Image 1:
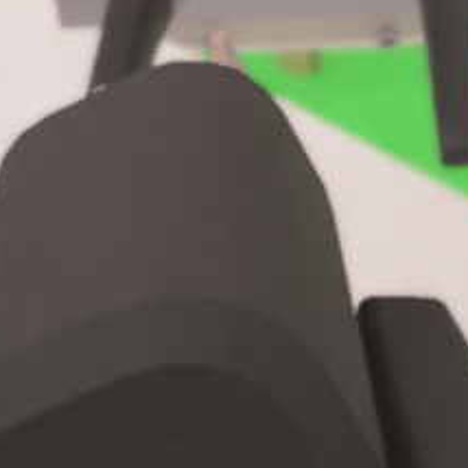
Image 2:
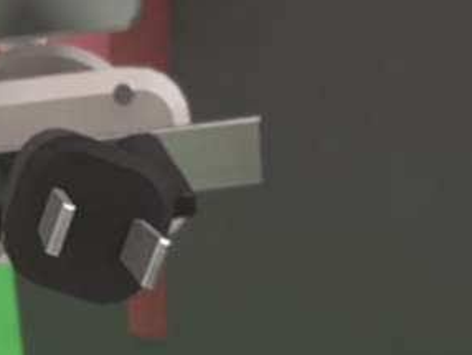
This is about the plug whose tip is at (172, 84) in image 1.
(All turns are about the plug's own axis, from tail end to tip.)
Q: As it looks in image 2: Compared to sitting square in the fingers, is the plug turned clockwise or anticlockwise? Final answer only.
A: Clockwise
